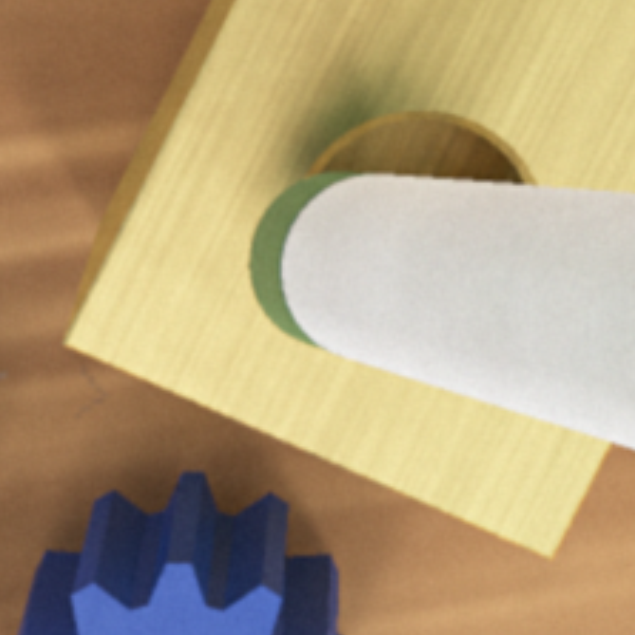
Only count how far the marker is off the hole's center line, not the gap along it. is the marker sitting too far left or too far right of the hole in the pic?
too far left

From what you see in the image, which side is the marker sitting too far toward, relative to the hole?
The left

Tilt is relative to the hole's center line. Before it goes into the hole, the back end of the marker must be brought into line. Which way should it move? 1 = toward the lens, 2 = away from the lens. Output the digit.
2

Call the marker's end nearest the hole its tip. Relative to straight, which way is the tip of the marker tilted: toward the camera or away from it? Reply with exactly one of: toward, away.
away

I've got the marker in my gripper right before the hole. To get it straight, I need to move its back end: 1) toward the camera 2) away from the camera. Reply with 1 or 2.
2

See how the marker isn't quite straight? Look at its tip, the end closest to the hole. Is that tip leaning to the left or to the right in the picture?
Left

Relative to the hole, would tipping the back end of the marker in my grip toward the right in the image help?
No

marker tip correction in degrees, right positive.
13
